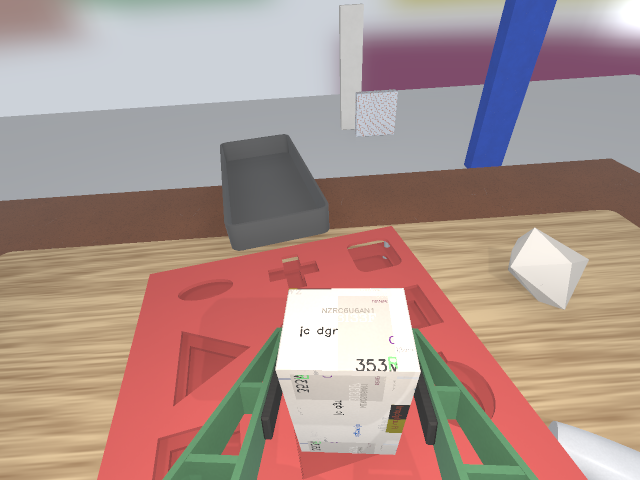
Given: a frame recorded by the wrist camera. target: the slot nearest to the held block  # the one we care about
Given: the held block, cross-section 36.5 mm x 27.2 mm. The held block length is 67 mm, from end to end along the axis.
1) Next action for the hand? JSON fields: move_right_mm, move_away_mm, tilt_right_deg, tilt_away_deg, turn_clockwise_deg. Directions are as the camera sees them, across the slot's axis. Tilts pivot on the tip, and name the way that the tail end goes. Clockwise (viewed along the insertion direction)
{"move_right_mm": -4.5, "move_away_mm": -1.3, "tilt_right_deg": 1, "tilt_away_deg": 2, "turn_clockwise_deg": -17}
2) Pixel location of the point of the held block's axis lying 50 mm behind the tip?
(346,354)
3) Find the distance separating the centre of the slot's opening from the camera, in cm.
16.0 cm
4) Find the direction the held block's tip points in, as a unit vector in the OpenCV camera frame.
[0.06, 0.75, 0.65]
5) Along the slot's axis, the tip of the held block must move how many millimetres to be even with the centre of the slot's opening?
10.4 mm
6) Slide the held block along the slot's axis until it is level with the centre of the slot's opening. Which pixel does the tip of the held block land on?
(347,426)
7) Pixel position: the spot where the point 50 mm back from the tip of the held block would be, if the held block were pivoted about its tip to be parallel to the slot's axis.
(347,349)
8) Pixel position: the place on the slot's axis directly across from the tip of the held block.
(336,419)
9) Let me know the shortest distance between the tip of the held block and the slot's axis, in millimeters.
4.7 mm
